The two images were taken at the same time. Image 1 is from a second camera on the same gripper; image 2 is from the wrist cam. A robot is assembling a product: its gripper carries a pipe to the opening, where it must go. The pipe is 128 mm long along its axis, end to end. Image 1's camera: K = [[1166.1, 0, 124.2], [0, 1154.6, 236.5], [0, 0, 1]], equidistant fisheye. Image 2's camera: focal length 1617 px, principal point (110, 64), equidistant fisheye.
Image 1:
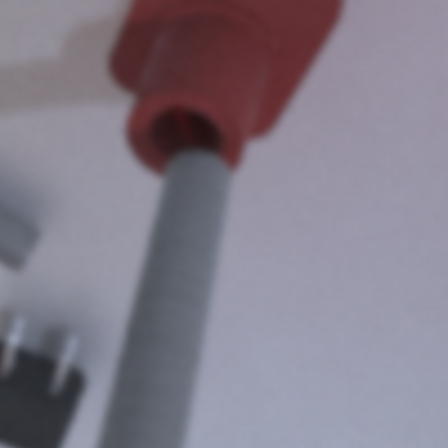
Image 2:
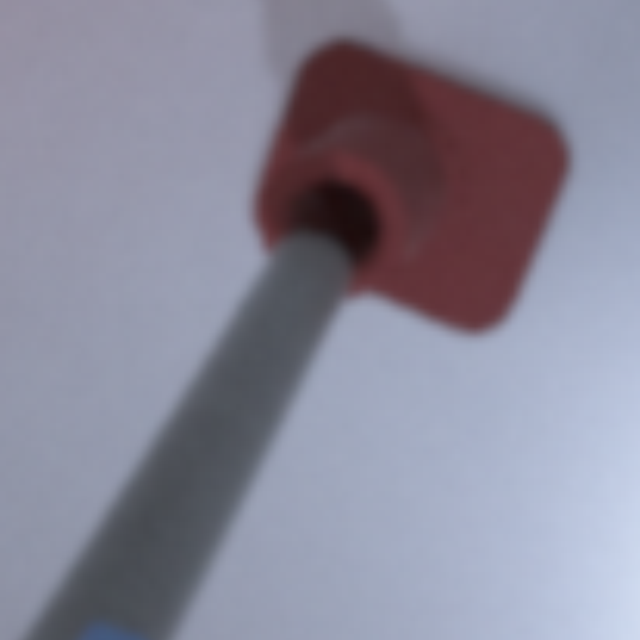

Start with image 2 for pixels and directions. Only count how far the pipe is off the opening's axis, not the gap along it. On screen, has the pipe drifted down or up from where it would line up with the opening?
Down
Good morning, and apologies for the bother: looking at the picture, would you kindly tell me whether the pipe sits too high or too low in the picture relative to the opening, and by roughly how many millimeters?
Too low, by 4 mm
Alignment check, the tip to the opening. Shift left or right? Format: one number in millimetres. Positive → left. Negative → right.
-1
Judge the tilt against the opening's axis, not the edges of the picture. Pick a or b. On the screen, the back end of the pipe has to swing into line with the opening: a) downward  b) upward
b
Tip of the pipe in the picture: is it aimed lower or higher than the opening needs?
higher
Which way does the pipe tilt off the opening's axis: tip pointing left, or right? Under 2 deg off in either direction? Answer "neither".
Left
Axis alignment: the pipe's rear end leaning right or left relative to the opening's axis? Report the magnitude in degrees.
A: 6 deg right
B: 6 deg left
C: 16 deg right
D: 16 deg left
A
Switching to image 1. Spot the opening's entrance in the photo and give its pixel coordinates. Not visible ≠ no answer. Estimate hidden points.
(184, 140)
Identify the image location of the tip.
(198, 179)
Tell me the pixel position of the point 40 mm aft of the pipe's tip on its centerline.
(158, 368)
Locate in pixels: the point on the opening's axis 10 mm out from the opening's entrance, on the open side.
(169, 182)
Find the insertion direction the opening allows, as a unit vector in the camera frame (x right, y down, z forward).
[0.25, -0.70, 0.67]
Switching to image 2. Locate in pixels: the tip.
(308, 275)
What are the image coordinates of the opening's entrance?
(331, 226)
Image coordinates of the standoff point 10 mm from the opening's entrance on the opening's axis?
(307, 249)
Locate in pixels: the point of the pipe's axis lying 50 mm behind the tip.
(196, 475)
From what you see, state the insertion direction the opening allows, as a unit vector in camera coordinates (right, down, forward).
[0.41, -0.17, 0.90]
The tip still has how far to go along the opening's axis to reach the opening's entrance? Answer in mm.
8 mm
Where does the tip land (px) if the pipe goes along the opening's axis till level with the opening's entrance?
(326, 257)
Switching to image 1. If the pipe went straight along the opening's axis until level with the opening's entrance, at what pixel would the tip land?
(208, 148)
